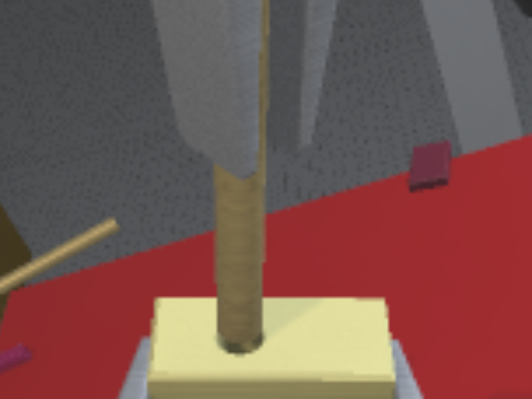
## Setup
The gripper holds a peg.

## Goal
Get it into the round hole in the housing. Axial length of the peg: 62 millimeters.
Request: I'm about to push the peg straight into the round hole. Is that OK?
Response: Yes. It's lined up and straight, so guide it straight in.
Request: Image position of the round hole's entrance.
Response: (239, 336)
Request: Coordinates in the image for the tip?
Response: (239, 327)
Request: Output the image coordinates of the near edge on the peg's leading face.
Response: (239, 343)
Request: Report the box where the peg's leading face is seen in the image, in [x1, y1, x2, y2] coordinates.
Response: [217, 312, 261, 342]
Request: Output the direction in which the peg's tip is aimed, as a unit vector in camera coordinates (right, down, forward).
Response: [0.00, 0.71, 0.70]
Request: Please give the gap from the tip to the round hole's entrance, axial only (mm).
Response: 1.9 mm
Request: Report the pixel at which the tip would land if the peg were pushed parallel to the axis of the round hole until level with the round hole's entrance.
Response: (239, 336)
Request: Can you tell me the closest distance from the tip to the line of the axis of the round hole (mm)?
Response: 0.0 mm
